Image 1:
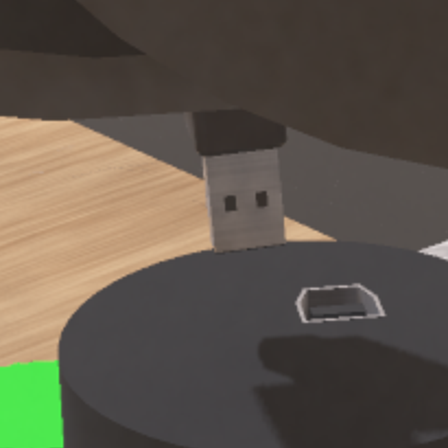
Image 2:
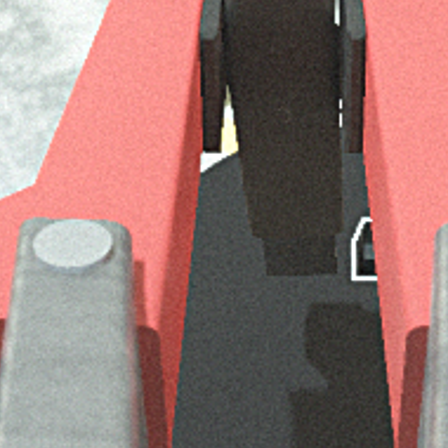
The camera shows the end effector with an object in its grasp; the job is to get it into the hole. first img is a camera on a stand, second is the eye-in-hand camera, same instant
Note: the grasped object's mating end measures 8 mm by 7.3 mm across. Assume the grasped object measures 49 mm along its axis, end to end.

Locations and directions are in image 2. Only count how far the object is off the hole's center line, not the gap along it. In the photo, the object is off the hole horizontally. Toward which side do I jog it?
The right side

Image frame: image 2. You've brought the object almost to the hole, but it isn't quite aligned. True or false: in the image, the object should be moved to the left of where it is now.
False

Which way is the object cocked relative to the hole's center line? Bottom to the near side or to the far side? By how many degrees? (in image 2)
near side, 6°

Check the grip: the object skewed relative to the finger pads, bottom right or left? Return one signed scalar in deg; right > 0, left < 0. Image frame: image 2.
3

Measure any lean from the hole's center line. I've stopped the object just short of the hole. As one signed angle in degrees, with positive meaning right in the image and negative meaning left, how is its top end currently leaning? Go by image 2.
-4°

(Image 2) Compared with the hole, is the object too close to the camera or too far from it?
Too close

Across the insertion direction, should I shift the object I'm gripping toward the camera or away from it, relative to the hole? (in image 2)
I should shift it away from the camera.
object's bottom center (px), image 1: (246, 240)
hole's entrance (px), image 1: (337, 303)
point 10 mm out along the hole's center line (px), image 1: (337, 224)
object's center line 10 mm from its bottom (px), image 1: (238, 154)
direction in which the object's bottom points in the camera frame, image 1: [0.08, 0.92, 0.39]
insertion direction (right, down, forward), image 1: [0.00, 0.88, 0.48]
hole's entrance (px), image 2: (389, 248)
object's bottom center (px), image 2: (302, 250)
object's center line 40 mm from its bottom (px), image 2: (280, 12)
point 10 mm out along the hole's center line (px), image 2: (395, 211)
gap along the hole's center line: 11.6 mm
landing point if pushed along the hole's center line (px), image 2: (300, 291)
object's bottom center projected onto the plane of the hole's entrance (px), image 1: (249, 333)

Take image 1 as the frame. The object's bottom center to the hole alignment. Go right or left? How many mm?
right, 10.3 mm
